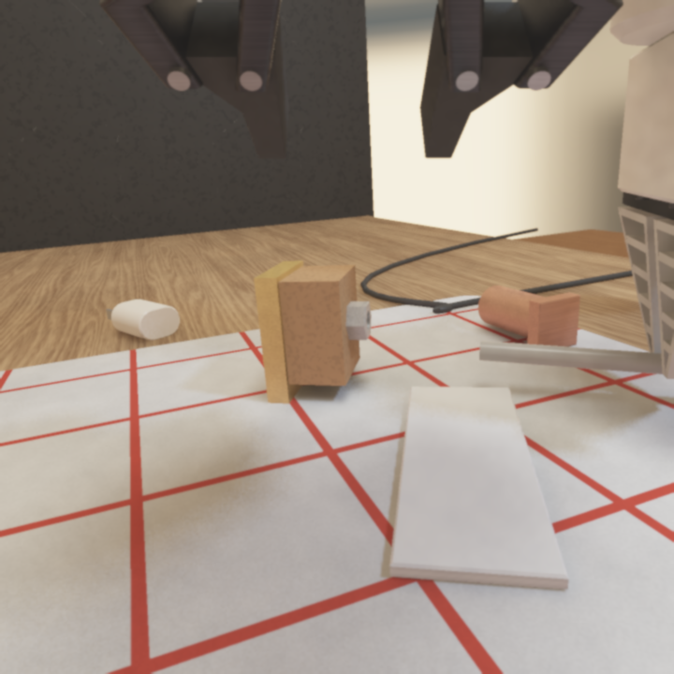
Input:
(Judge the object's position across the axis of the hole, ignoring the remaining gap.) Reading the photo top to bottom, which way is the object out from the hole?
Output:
Toward the bottom

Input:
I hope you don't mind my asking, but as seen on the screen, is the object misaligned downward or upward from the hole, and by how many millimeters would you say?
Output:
Downward, 11.3 mm

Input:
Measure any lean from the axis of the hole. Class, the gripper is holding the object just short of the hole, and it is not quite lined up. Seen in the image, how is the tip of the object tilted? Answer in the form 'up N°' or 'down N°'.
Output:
up 3°

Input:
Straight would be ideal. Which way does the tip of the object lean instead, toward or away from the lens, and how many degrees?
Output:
Away from the lens, 5°

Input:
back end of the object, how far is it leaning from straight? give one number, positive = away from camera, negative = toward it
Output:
-5°

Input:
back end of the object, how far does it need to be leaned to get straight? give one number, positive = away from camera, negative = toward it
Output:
+5°

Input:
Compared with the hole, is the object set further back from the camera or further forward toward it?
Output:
Further back
